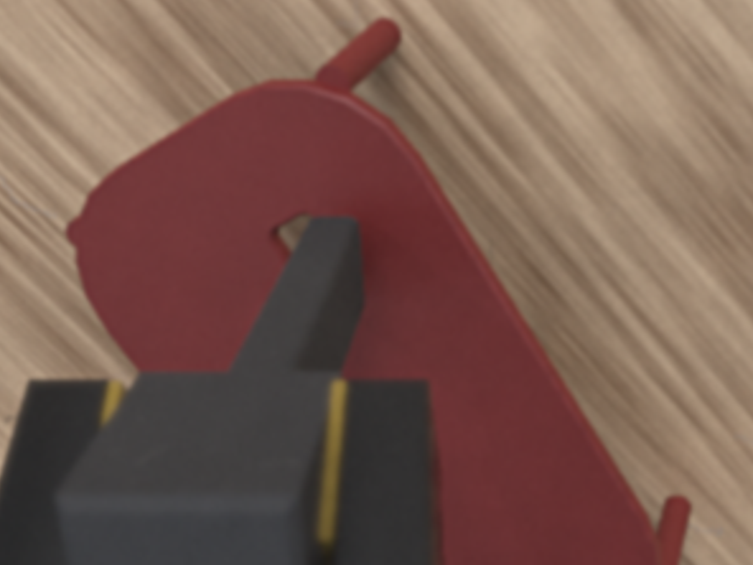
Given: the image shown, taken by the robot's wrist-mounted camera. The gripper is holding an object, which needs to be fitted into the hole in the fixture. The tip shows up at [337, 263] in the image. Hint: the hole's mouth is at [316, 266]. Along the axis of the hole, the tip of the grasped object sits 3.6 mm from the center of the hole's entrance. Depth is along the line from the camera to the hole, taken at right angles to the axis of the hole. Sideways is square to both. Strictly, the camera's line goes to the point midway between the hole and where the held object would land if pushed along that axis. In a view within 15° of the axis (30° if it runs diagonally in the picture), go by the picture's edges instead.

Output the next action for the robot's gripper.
Swing the object's tail end 5° left and 13° away from the camera, pivoting on its tip. Twist it 31° counterclockwise, as seen from its tail end. Move the object 1.9 mm left and 5.0 mm away from the camera. Then push it straight in.
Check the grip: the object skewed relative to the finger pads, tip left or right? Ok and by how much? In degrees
0°
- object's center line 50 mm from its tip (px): [273, 411]
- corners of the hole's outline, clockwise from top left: [267, 235], [308, 212], [365, 296], [325, 317]
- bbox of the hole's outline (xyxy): [267, 212, 365, 317]
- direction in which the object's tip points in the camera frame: [0.00, -0.46, 0.89]
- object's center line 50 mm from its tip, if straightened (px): [181, 456]
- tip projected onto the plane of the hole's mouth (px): [346, 252]
